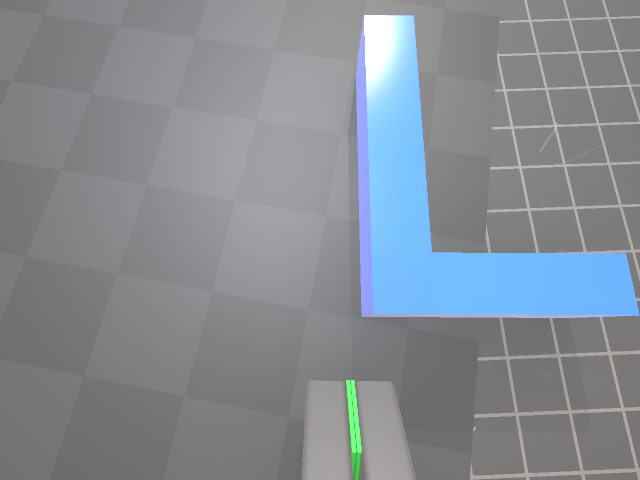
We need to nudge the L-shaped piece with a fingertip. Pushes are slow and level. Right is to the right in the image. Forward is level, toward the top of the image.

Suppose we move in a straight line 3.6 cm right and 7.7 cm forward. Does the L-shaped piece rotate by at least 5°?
No.
